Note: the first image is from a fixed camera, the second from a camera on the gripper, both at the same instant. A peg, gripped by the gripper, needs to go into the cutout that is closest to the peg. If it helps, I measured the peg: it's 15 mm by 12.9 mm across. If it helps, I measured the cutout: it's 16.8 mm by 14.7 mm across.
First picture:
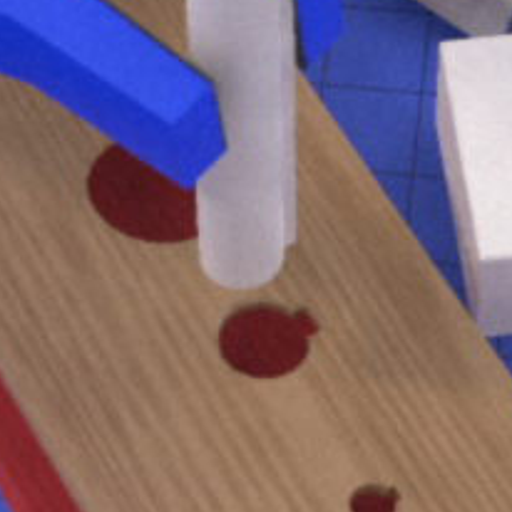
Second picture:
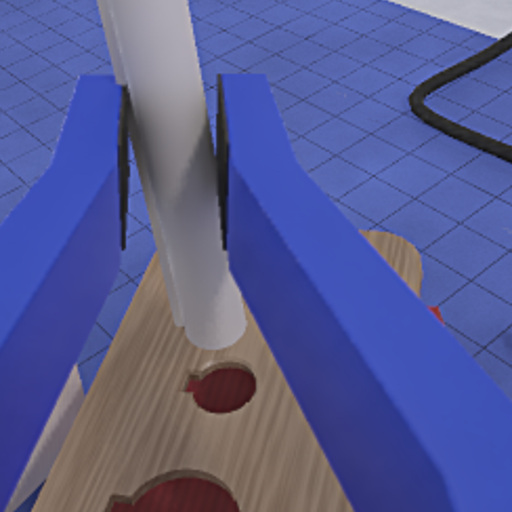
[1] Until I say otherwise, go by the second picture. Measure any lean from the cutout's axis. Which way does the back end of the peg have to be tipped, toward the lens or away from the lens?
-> Away from the lens
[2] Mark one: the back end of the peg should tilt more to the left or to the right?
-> left
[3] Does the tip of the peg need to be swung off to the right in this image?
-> Yes.
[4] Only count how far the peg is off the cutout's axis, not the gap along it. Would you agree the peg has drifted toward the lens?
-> Yes
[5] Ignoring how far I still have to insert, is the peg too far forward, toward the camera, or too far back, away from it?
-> It's too far forward.
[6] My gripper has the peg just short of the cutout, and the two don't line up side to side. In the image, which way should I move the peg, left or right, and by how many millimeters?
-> Left, 1.7 mm
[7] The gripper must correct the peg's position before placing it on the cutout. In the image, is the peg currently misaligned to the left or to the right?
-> To the right
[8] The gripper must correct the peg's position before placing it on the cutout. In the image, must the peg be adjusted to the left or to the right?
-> To the left
